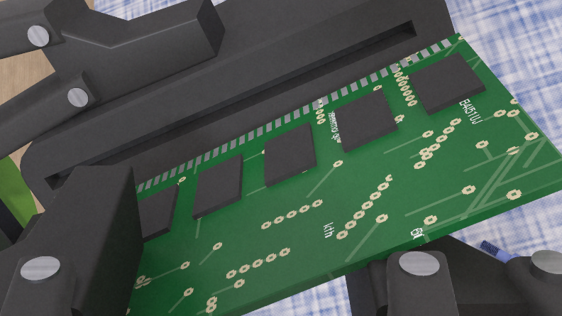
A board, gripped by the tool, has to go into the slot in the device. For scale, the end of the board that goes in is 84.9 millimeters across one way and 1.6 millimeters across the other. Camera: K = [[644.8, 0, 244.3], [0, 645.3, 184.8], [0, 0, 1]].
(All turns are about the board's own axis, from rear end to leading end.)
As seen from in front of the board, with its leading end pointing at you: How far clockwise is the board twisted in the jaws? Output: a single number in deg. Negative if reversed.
26
